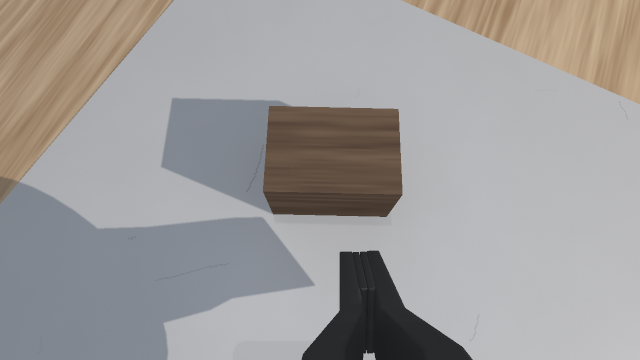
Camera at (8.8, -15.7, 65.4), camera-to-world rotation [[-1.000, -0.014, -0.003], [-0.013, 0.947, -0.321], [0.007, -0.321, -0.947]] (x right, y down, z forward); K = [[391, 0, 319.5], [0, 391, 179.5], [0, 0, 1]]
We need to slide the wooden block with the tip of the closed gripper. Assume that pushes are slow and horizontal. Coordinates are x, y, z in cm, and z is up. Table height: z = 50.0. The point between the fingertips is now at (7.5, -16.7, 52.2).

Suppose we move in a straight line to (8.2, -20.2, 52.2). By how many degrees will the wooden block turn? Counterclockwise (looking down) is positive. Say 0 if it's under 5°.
0
